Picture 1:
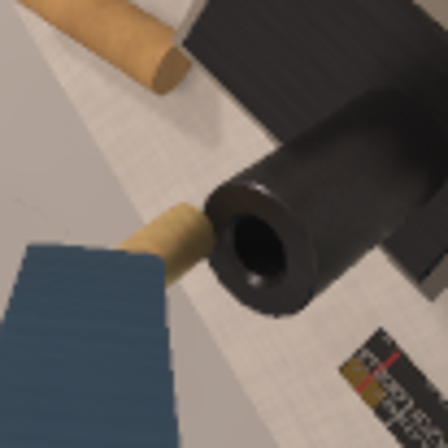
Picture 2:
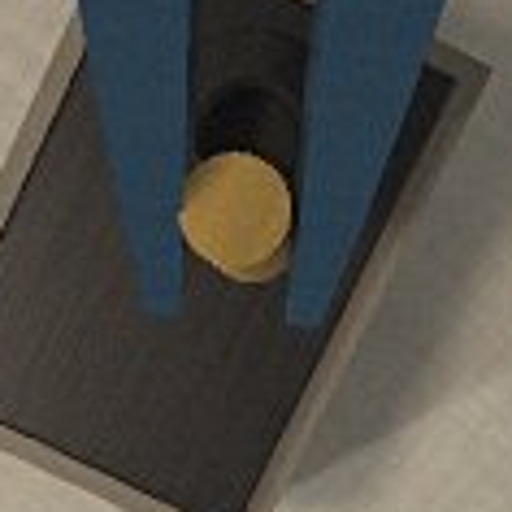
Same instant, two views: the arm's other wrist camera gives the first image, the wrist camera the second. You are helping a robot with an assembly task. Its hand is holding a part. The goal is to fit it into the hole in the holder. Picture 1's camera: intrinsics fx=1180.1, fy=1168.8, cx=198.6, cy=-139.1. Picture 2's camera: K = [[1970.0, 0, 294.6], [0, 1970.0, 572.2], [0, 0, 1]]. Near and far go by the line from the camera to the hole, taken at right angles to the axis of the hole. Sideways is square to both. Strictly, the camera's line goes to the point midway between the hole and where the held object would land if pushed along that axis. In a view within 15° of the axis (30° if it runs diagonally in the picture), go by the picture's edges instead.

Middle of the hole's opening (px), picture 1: (254, 250)
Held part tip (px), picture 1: (189, 231)
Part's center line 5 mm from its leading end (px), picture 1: (168, 247)
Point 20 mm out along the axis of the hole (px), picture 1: (160, 321)
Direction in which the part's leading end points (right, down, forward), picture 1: [0.55, -0.17, 0.81]
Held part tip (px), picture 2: (252, 237)
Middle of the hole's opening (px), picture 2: (251, 134)
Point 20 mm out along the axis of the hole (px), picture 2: (248, 127)
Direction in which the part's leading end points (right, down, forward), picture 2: [0.01, -0.12, 0.99]
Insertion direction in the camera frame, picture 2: [-0.01, -0.19, 0.98]
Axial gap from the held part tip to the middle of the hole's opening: 2 mm
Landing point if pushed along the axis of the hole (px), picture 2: (252, 236)
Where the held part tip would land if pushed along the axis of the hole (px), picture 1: (200, 224)
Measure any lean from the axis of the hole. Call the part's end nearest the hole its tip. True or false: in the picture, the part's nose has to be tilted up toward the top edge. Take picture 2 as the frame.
True
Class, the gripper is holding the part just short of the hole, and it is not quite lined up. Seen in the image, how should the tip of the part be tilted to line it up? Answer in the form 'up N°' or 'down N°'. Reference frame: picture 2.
up 4°
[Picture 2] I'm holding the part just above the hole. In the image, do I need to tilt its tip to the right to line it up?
No
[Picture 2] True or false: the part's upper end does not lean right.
true
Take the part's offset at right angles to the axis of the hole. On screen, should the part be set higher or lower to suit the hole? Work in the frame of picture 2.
higher
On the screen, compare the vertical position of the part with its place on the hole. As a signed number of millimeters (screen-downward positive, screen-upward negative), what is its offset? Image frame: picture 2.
+9 mm
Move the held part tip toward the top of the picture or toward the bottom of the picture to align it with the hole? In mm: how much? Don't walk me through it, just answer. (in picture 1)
7 mm down
